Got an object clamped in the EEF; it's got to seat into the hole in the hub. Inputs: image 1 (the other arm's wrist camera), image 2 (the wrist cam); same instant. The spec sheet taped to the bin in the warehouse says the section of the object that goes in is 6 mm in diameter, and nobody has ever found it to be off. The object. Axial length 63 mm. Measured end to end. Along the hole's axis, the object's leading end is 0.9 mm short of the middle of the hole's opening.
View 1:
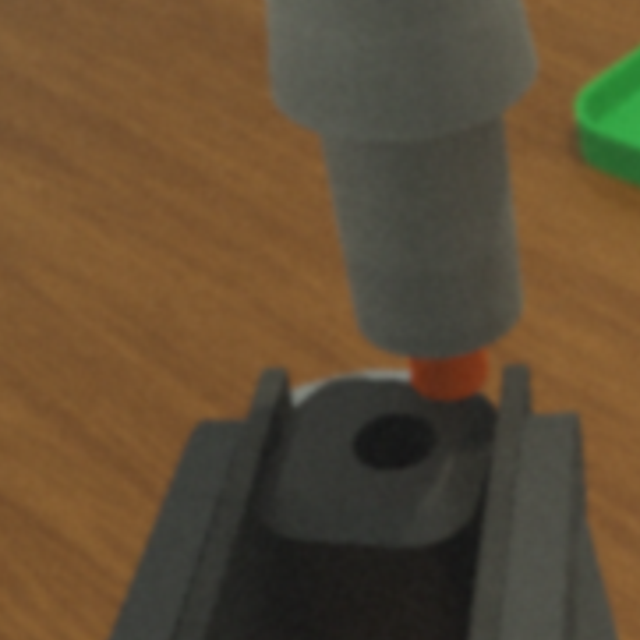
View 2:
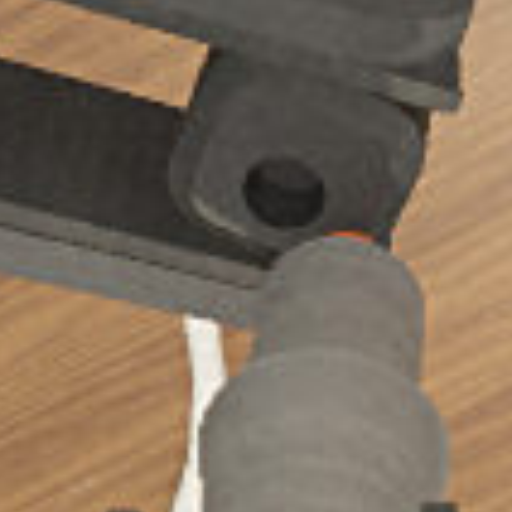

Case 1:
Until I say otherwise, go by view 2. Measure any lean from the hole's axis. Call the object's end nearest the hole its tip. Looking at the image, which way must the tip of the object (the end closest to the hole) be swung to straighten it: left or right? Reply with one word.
right
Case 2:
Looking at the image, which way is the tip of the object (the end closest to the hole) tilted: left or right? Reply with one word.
left
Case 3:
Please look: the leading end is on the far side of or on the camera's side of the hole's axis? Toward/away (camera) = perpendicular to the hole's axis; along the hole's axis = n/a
far side
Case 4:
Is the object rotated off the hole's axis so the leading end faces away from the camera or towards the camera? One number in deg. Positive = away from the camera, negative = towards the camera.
0
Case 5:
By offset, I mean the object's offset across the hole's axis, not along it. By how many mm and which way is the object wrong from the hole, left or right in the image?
5.8 mm right
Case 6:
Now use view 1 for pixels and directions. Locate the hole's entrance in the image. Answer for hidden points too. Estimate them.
(394, 441)
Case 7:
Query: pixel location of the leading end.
(450, 376)
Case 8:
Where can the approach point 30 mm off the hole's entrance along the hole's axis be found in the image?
(321, 82)
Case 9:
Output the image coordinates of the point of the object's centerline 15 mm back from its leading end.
(425, 209)
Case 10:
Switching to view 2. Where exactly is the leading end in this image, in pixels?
(348, 264)
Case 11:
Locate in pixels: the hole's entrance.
(284, 193)
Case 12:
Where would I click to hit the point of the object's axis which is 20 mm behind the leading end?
(331, 409)
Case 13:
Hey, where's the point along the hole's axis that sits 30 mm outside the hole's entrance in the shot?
(232, 410)
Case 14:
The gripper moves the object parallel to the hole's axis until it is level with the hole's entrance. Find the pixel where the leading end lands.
(349, 258)
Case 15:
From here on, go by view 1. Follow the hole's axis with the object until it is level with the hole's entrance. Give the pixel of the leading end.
(451, 385)
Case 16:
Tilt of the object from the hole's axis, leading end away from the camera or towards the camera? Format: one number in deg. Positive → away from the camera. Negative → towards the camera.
-2
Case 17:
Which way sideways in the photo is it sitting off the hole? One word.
right
